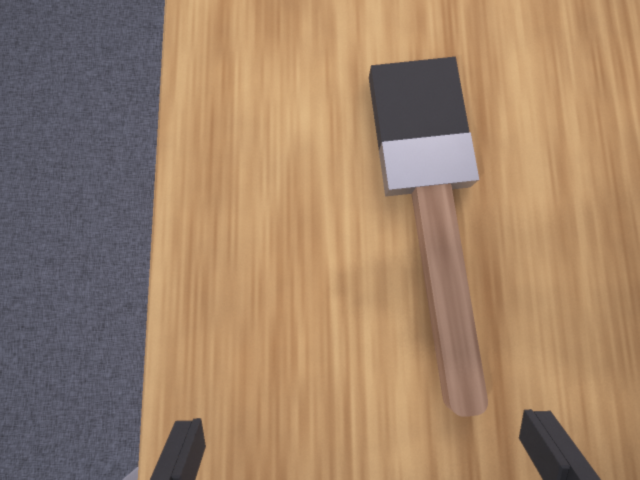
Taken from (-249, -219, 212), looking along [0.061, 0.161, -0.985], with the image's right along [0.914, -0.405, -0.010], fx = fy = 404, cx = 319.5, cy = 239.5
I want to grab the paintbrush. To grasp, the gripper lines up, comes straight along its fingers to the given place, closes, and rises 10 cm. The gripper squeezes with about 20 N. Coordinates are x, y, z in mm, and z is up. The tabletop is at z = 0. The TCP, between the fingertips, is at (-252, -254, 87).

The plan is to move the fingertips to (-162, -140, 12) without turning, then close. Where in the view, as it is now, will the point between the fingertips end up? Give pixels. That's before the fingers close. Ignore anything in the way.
(412, 106)

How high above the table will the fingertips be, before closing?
12 mm

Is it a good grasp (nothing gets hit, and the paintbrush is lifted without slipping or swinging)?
Yes

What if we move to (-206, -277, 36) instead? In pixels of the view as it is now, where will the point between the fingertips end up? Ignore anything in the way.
(476, 397)

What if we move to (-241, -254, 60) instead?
(384, 392)

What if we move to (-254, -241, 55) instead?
(334, 372)

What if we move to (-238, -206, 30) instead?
(335, 274)

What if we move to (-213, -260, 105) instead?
(522, 402)

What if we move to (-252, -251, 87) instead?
(357, 417)
